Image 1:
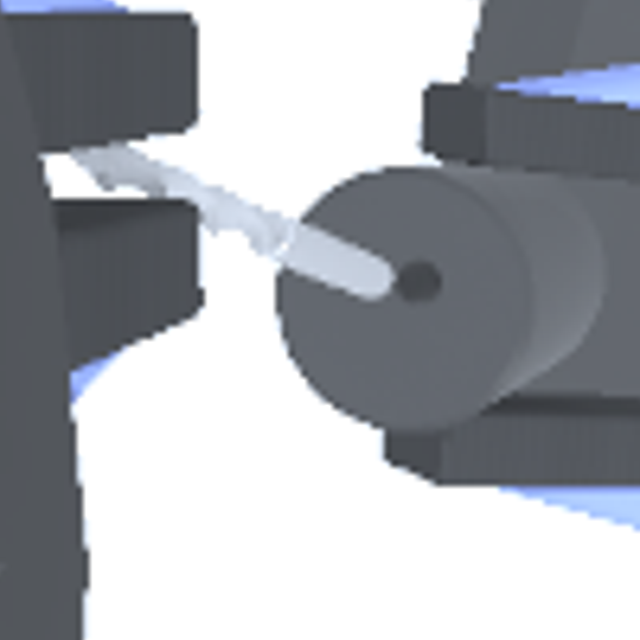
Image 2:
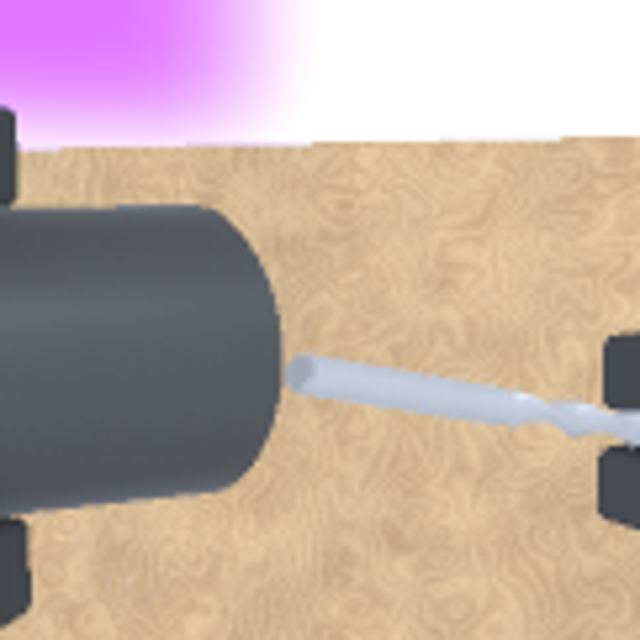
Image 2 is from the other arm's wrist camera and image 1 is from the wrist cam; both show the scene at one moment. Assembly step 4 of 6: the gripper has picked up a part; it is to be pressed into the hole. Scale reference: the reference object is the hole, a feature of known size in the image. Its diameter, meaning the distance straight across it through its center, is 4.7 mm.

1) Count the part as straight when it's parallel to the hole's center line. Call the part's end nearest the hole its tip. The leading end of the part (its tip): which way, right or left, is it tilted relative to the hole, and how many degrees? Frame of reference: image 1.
Right, 3°
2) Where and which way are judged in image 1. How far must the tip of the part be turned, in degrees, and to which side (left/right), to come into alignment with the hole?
3 degrees, left
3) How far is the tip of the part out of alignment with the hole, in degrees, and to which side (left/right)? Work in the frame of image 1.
3 degrees, right
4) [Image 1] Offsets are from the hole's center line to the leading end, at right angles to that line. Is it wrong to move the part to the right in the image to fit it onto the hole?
No
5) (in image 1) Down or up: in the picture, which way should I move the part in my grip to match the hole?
down
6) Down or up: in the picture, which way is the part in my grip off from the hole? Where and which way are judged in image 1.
up
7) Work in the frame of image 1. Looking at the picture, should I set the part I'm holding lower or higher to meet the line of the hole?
lower
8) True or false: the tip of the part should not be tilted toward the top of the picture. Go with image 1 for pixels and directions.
False
